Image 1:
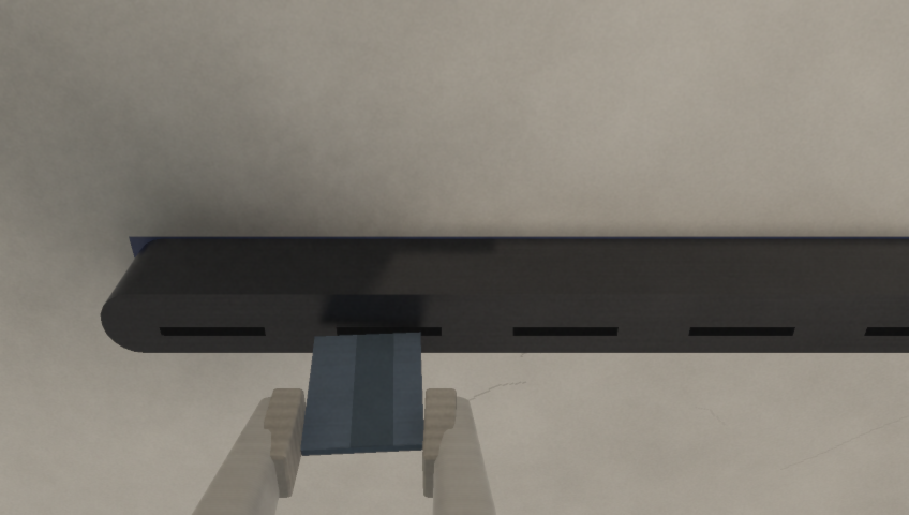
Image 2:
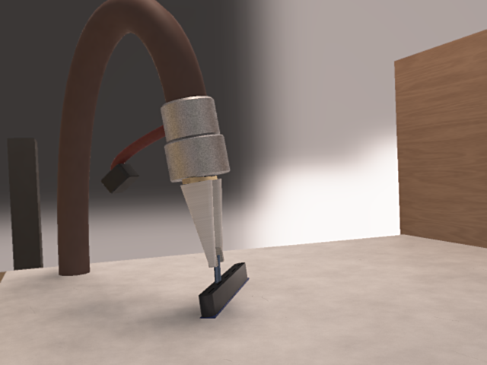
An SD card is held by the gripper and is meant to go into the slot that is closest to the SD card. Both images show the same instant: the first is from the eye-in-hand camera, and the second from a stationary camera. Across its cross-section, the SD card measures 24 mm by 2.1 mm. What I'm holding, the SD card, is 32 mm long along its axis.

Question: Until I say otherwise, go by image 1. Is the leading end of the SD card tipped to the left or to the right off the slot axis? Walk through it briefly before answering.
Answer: Leading end at (368, 337)
30 mm back along its center line: (363, 442)
If it were straight, that would be at (353, 434)
The difference has a component of 11.3 px to the right
At about 5.13 px/mm, that's 11.3 / 5.13 = 2.2 mm
Its back end leans asin(2.2 / 30) = 4° that way, so its leading end points to the left
Answer: Left

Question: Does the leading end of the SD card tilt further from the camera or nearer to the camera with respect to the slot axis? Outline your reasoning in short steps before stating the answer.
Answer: If it were straight, the SD card would be seen about 39° from end-on
It's seen about 43° from end-on
Its back end leans 43 - 39 = 4° further from the camera, so its leading end points nearer to the camera
Answer: Nearer
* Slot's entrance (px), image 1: (389, 331)
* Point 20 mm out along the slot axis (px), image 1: (381, 390)
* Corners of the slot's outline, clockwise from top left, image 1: (336, 327), (441, 327), (441, 335), (337, 335)
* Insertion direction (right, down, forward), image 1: [0.00, -0.54, 0.84]
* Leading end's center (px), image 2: (218, 281)
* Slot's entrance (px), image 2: (219, 283)
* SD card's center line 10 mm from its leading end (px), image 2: (217, 273)
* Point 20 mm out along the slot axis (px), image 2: (217, 267)
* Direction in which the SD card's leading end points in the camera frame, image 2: [0.06, 1.00, -0.04]
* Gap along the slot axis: 2.6 mm
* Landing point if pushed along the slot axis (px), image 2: (218, 283)
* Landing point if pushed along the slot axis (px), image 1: (369, 330)
